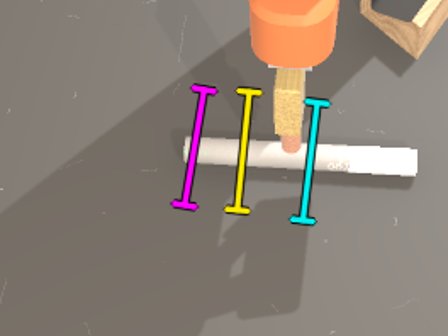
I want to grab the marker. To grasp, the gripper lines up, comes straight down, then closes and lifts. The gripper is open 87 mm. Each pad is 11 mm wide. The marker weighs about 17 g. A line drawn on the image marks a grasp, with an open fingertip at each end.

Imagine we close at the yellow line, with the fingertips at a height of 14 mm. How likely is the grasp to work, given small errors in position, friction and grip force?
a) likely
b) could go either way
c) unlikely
c
